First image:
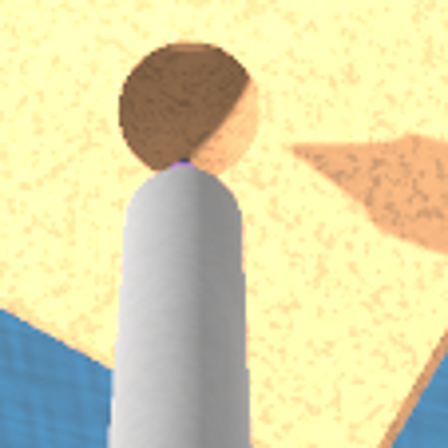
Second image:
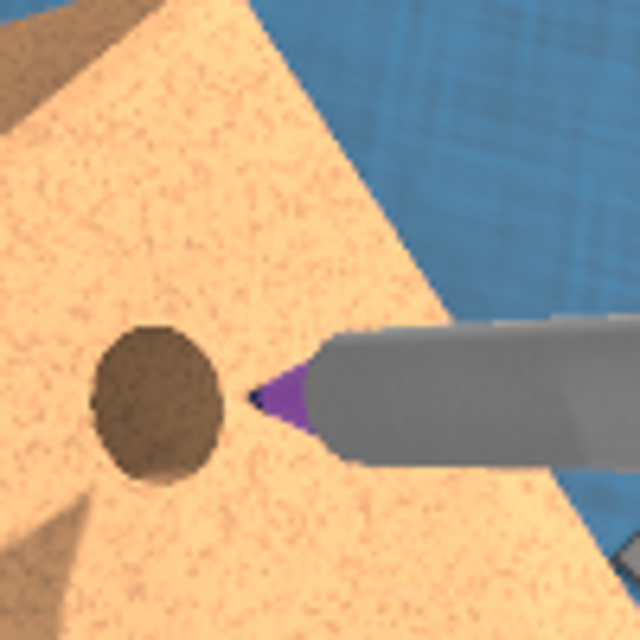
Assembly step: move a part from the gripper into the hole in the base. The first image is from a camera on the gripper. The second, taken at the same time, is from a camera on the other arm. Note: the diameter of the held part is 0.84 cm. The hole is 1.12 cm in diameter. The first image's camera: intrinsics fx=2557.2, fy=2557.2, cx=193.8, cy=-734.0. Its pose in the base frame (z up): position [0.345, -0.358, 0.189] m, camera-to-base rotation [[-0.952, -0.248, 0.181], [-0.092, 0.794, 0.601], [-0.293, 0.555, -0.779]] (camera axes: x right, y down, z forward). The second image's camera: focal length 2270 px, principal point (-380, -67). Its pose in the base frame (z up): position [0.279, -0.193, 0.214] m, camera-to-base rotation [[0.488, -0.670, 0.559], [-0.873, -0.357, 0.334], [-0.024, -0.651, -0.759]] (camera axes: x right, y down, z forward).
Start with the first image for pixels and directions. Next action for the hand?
It's lined up and straight, so push it straight in.
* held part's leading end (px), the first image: (184, 163)
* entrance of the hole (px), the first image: (189, 111)
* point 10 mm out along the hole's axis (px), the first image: (189, 161)
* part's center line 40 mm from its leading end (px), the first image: (180, 434)
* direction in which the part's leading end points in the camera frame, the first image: [0.00, -0.05, 1.00]
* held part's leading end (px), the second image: (250, 398)
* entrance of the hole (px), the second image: (157, 404)
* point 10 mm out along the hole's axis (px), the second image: (246, 403)
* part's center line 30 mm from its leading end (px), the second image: (592, 393)
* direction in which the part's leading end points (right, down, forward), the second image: [-0.38, 0.20, 0.91]
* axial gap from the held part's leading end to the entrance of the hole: 10.3 mm
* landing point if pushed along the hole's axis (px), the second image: (159, 400)
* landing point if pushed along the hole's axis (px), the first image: (184, 111)
